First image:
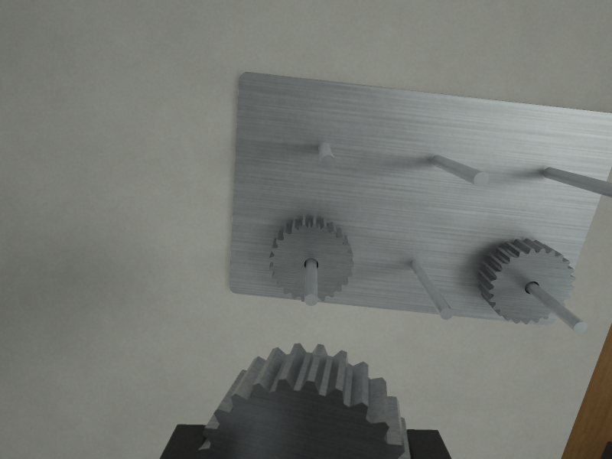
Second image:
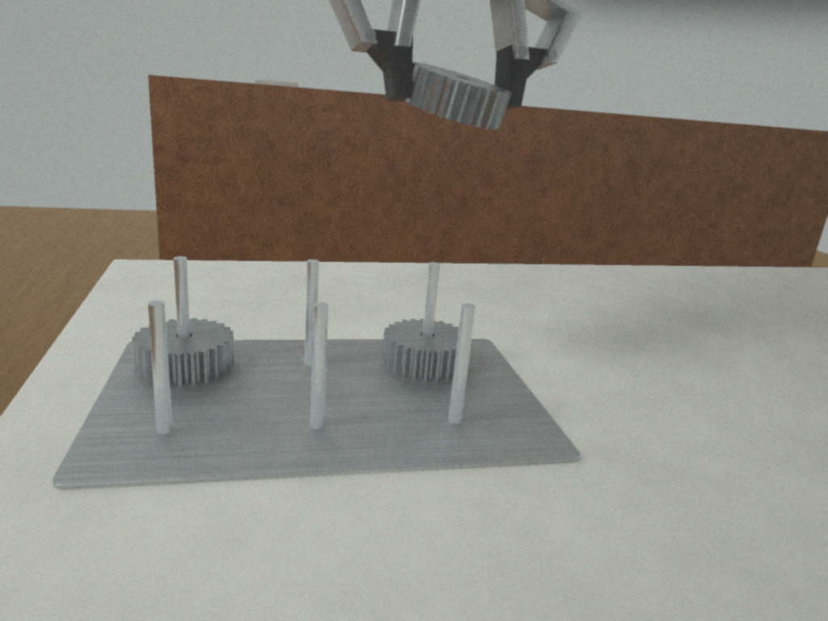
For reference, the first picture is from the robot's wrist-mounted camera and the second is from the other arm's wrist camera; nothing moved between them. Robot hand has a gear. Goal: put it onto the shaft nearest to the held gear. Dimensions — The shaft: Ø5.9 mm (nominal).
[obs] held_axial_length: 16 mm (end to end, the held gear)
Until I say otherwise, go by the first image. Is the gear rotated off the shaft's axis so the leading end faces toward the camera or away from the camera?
Away

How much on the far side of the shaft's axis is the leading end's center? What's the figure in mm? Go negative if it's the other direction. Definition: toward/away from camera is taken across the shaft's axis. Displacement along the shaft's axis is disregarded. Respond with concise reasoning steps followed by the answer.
The first image: leading end at (312,429), shaft at (311,300)
The second image: leading end at (451,113), shaft at (434,264)
Let g be the gap along the axis, d the offset away from the first image's camera, and s the offset to the right in the first image
s ≈ 0.5 mm
In the first image it looks 32.3 mm out along the axis: 0.49 g + 0.87 d = 32.3
In the second image it looks 70.1 mm out along the axis: 0.96 g + 0.25 d - 0.1 s = 70.1
Solving: g = 74.3 mm, d = -4.7 mm
Answer: -4.7

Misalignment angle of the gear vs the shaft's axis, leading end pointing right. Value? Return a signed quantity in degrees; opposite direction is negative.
9
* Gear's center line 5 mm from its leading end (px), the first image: (309,443)
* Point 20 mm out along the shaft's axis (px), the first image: (310,325)
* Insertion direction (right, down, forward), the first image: [0.02, -0.31, 0.95]
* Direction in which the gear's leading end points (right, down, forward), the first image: [0.17, -0.15, 0.97]
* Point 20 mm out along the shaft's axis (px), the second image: (438,225)
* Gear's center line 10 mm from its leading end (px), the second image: (458,91)
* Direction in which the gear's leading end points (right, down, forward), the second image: [-0.27, 0.86, 0.43]
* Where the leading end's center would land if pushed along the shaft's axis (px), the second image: (436,266)
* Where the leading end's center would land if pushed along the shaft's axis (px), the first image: (312,291)

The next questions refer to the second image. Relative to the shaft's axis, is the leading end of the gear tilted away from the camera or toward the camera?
Away

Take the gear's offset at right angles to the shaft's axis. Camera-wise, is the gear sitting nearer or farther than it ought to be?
nearer

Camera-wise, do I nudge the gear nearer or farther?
farther
